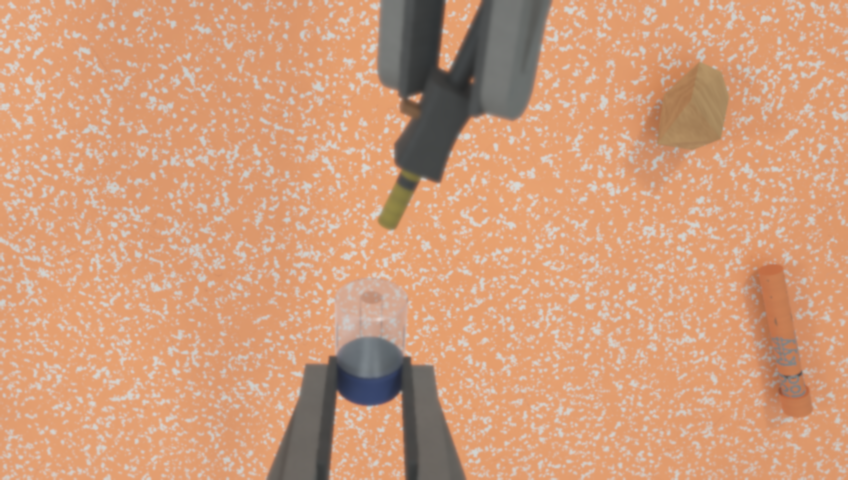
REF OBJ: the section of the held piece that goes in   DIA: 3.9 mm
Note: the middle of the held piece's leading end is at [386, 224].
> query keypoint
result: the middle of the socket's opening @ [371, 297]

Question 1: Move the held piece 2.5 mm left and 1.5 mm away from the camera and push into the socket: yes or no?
No. Tilt the held piece's rear end 21° left, pivoting on its tip. Then make that move, and slide it straight in.

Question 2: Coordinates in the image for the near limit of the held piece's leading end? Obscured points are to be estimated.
[386, 229]

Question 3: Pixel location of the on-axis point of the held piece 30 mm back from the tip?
[457, 81]

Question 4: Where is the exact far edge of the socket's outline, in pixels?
[371, 290]

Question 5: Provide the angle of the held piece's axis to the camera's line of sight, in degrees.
63°

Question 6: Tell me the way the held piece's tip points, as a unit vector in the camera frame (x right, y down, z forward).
[-0.42, 0.79, 0.45]

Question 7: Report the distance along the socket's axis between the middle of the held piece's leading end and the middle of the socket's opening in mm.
17.8 mm

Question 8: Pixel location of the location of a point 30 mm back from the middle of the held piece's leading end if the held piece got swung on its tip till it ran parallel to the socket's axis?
[392, 65]

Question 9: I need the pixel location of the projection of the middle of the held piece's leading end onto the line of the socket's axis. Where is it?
[373, 220]

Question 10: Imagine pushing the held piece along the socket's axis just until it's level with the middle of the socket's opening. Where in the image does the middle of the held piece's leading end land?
[384, 301]

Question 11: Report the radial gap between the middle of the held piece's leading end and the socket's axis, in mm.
2.9 mm
